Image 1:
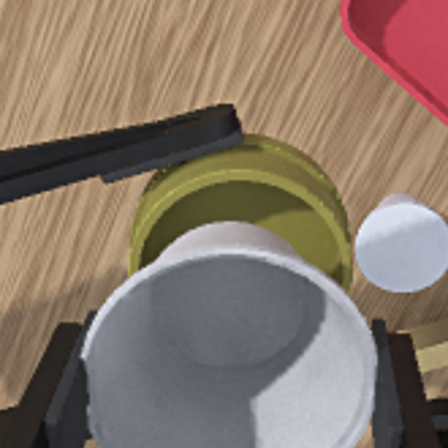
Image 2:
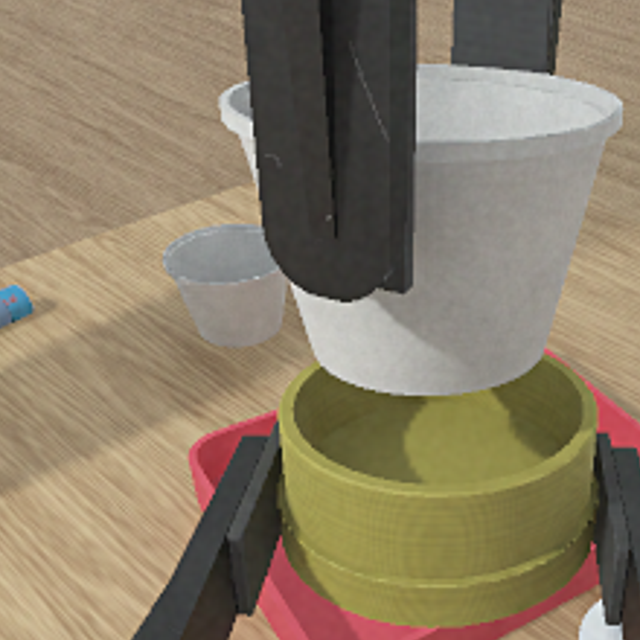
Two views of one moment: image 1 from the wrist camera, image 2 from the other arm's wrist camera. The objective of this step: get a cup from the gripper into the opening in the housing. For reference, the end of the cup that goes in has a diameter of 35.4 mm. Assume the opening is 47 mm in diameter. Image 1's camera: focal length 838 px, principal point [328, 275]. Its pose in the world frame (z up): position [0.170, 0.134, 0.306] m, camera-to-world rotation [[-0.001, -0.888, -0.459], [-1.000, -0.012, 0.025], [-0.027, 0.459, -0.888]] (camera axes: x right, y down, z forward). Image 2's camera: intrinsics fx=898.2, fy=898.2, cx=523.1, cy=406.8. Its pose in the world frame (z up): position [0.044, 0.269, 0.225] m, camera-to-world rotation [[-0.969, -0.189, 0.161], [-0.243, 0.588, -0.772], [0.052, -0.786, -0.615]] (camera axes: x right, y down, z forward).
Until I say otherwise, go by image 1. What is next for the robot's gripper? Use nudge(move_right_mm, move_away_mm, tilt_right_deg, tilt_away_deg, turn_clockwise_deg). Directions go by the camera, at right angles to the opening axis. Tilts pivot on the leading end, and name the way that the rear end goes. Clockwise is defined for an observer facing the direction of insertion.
nudge(2.5, 0.7, -1, 1, 0)
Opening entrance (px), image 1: [242, 277]
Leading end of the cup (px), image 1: [230, 298]
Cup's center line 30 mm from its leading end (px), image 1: [231, 369]
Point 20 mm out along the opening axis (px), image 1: [242, 319]
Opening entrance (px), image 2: [440, 400]
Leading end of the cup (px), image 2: [430, 340]
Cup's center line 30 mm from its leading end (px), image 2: [426, 143]
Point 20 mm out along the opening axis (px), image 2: [440, 287]
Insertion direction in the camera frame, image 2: [-0.05, 0.86, 0.51]
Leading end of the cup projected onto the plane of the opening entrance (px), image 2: [430, 406]
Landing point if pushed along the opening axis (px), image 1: [231, 274]
